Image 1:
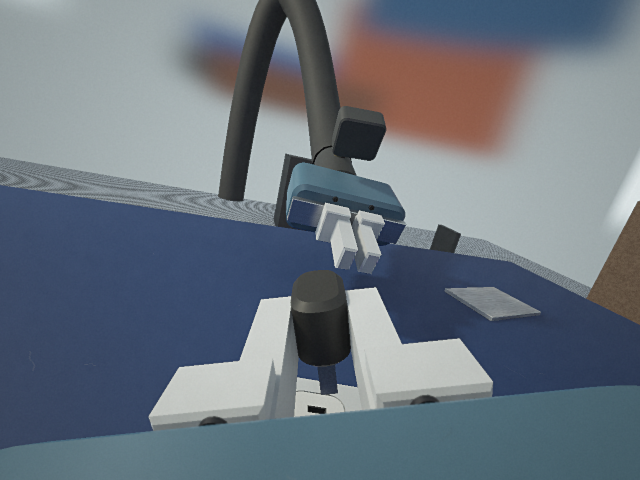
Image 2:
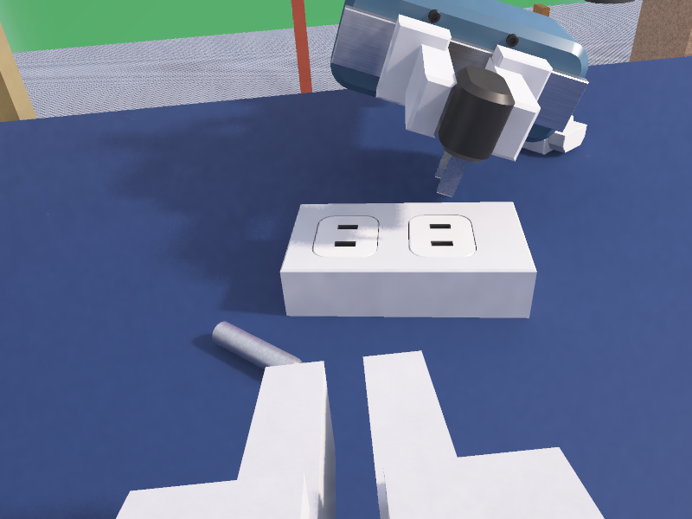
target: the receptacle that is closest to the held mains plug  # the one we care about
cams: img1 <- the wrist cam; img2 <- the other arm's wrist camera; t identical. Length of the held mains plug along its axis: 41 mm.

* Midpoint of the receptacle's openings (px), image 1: (317, 423)
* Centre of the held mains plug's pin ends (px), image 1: (328, 380)
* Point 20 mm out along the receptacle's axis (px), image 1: (328, 383)
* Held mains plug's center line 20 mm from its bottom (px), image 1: (323, 336)
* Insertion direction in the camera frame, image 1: [-0.21, 0.94, 0.28]
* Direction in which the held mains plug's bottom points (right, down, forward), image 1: [0.10, 0.95, 0.29]
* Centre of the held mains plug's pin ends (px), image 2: (443, 186)
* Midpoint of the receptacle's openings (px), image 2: (441, 234)
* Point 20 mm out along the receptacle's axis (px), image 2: (443, 189)
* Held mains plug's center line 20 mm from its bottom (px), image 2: (463, 137)
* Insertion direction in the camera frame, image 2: [0.06, 0.82, 0.56]
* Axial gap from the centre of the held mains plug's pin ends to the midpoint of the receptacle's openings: 21.3 mm
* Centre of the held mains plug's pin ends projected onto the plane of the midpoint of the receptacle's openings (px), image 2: (441, 234)
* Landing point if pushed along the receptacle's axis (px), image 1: (317, 422)

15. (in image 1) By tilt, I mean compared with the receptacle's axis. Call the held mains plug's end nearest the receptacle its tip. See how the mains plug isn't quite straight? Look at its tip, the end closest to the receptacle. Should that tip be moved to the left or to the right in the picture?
Left

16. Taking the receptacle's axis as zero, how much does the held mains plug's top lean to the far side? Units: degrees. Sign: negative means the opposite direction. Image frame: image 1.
-4

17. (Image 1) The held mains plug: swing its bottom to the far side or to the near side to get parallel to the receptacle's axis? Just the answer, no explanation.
Near side

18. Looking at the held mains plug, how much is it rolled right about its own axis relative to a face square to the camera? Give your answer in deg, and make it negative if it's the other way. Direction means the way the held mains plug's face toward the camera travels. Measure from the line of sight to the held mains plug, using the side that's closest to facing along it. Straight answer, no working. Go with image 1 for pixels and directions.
-2

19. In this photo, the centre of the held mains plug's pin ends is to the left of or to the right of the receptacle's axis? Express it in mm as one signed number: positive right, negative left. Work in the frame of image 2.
0.0

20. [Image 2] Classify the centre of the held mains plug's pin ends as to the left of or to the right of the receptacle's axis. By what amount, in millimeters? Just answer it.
0.0 mm
